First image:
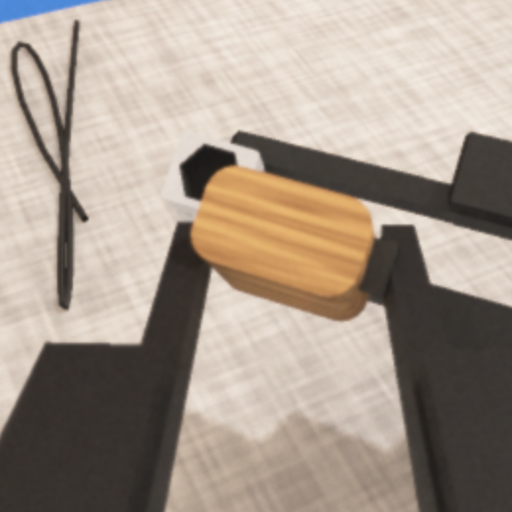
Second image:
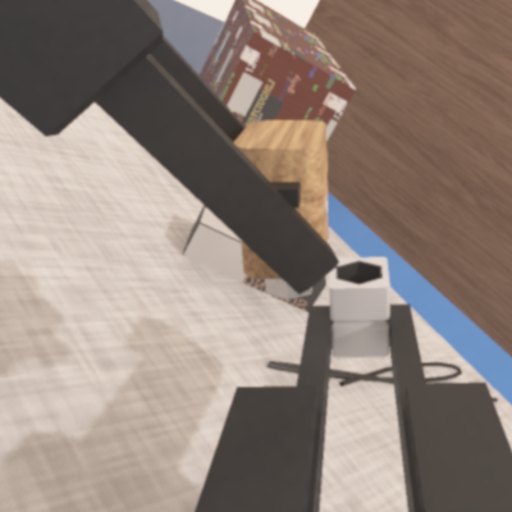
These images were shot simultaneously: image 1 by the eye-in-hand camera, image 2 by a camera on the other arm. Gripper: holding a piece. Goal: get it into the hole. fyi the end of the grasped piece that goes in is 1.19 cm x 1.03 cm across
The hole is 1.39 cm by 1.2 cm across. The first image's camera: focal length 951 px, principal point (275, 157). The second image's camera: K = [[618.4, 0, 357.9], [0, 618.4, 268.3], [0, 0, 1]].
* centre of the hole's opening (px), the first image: (210, 174)
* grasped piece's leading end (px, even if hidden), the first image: (304, 272)
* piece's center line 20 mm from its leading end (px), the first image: (292, 250)
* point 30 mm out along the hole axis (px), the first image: (185, 132)
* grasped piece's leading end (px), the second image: (290, 288)
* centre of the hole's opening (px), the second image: (359, 272)
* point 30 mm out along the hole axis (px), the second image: (357, 167)
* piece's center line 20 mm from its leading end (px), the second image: (286, 205)
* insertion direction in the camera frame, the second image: [0.02, 0.89, 0.46]
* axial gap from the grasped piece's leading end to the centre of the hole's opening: 10 mm
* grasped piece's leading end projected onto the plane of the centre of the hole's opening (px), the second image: (293, 327)
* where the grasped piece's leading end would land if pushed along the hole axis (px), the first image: (307, 280)
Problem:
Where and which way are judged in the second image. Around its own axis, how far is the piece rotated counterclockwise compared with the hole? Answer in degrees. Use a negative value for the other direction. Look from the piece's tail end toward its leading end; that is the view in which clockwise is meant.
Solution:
0.0
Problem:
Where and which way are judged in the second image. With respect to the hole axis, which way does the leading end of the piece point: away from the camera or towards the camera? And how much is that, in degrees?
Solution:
3.4° towards
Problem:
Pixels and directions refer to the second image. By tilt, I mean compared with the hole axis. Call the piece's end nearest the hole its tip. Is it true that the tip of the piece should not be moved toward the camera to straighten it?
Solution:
Yes
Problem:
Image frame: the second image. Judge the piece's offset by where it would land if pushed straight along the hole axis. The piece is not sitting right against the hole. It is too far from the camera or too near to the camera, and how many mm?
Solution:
Too near to the camera, by 27 mm.
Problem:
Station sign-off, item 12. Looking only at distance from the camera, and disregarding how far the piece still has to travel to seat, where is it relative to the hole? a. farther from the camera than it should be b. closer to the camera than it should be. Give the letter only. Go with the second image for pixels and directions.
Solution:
b
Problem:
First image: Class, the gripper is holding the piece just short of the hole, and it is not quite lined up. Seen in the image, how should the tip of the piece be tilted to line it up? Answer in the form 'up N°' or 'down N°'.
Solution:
up 2.2°
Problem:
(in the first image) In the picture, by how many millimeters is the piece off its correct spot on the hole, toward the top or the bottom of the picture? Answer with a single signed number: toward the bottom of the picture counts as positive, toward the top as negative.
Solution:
+24 mm
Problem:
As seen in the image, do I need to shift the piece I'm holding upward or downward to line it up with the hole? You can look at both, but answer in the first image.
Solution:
upward
